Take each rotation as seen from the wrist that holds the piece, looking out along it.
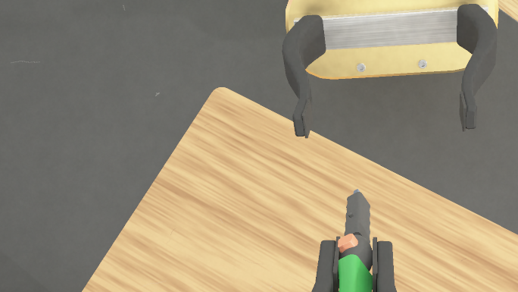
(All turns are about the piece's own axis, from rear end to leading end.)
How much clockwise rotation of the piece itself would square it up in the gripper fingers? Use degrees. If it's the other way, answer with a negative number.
32
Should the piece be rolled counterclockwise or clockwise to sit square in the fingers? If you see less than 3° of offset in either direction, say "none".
clockwise
